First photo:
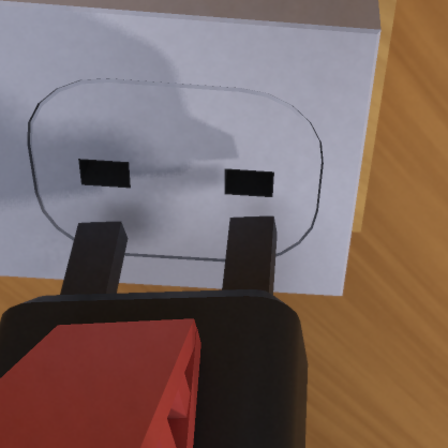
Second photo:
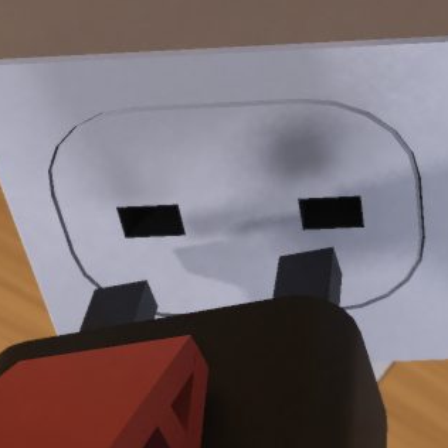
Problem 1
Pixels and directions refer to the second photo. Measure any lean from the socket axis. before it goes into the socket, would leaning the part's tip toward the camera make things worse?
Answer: no

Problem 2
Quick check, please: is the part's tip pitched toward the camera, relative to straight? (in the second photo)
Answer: No

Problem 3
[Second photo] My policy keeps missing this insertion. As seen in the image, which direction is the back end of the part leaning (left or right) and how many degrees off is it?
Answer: Left, 2 degrees

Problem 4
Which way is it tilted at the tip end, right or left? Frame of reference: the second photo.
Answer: right

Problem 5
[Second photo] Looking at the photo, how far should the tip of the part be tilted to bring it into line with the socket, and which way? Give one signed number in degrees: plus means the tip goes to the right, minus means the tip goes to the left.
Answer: -2°

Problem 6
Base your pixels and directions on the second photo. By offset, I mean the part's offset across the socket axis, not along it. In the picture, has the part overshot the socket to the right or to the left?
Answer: It has overshot to the left.

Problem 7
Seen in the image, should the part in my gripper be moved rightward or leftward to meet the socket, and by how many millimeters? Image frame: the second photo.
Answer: Rightward, 1.5 mm

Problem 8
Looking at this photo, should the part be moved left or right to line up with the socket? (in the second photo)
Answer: It should be moved right.

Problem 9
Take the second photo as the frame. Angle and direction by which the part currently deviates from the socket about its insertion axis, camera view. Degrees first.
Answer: 9° counterclockwise

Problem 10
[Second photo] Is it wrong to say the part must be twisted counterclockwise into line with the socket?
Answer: Yes

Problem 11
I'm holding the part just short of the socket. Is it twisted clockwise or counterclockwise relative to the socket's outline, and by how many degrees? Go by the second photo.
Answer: Counterclockwise, 9 degrees.
